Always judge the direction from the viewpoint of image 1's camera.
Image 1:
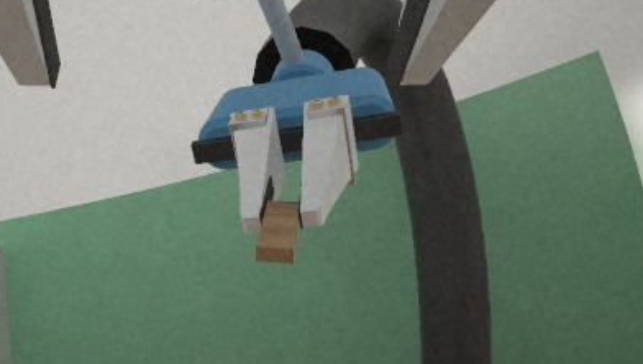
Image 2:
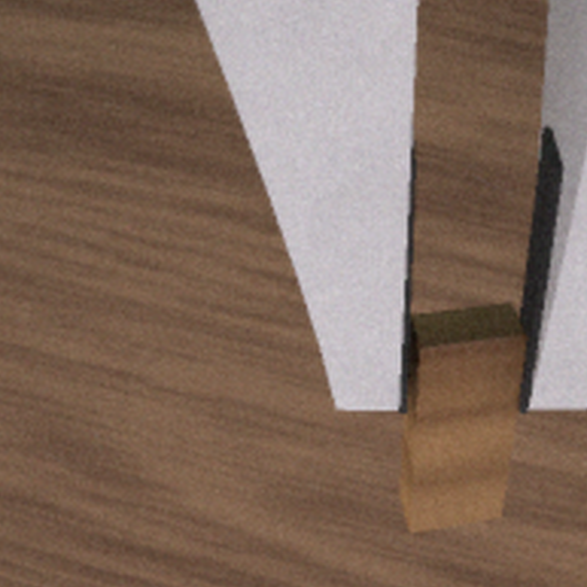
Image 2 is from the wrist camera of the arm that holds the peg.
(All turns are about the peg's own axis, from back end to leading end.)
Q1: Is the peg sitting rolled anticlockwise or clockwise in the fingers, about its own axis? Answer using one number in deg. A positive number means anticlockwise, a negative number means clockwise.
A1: -11
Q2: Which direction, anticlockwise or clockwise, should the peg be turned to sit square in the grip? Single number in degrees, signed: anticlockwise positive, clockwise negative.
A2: +11
